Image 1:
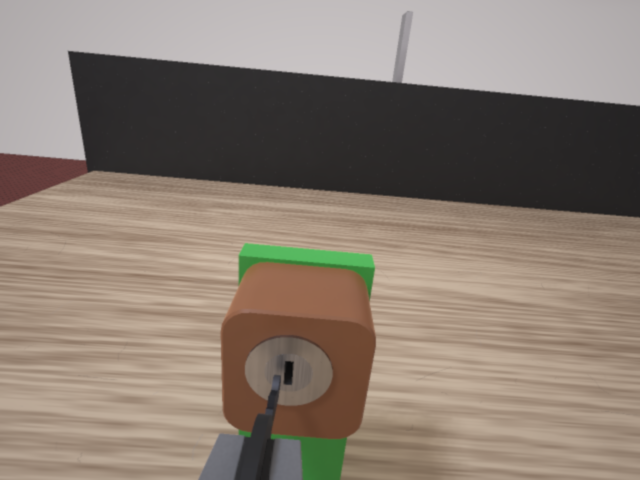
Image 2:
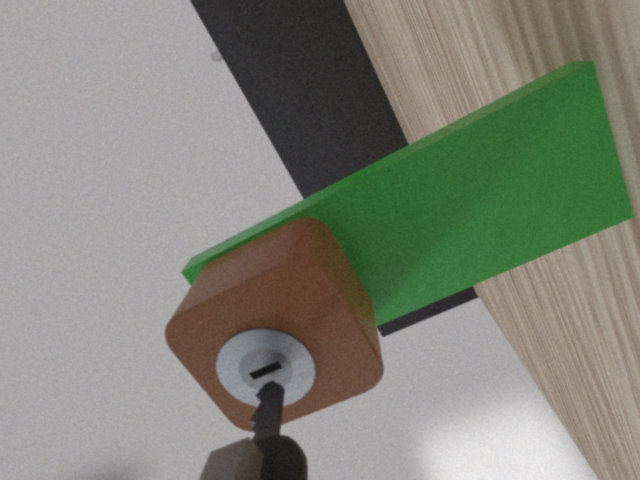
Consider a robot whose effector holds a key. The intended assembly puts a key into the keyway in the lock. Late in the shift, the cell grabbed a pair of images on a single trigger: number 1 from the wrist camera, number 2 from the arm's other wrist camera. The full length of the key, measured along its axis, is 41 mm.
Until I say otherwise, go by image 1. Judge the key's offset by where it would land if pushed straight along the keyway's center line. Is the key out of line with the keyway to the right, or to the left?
left

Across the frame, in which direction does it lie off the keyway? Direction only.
left

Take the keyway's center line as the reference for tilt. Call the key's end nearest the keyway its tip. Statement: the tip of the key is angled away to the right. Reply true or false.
true
